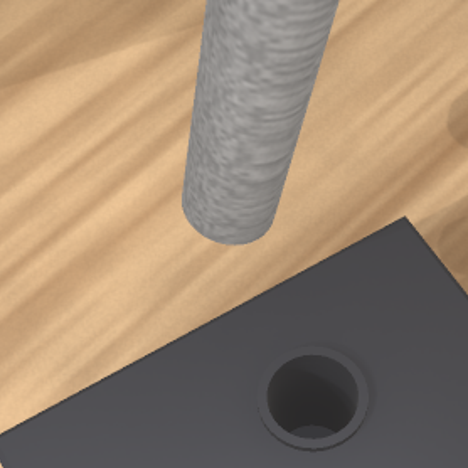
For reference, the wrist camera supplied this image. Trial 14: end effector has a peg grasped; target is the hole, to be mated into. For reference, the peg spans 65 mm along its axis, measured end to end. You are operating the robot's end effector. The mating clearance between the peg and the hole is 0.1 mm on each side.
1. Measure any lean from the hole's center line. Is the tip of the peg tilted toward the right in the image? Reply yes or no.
no

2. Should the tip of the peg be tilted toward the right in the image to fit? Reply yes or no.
yes

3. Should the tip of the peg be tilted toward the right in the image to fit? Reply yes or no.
yes

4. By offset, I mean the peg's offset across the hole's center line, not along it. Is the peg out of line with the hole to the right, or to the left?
left

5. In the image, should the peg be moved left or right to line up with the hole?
Right

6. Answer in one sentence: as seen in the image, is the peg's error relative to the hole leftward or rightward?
Its error is leftward.

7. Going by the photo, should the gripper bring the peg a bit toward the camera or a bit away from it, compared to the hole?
A bit toward the camera, 26.7 mm.
